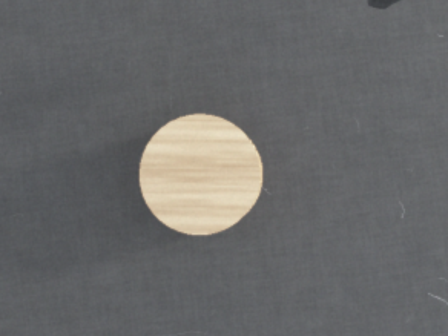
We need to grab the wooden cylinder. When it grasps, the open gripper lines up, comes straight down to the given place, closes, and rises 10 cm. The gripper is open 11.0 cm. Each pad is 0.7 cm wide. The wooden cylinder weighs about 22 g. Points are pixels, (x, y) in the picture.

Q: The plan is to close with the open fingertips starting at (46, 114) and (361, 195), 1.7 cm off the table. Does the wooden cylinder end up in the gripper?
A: Yes
